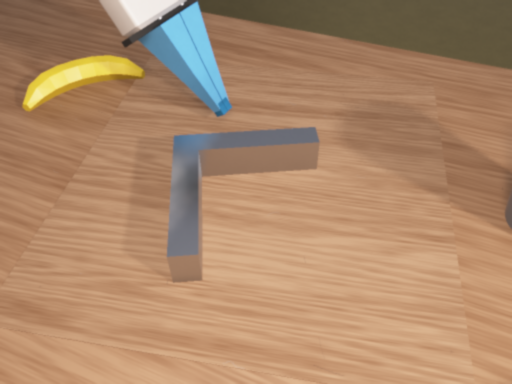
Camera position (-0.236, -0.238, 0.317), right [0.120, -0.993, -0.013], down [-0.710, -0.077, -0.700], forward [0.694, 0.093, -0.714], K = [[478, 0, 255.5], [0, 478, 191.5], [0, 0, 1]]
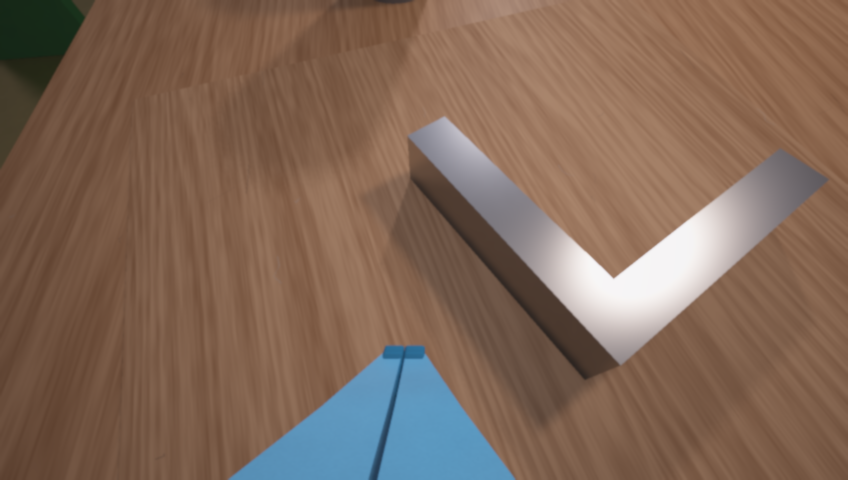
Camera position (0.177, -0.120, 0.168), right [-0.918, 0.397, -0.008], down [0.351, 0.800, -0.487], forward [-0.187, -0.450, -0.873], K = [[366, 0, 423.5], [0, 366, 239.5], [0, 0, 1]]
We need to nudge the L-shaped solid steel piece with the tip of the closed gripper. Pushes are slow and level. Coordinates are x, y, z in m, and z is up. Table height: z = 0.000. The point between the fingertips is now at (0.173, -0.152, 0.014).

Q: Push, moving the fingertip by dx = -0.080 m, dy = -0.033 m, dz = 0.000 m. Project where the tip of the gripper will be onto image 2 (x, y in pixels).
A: (531, 227)

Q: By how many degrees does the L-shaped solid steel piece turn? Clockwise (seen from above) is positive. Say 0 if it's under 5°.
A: 13
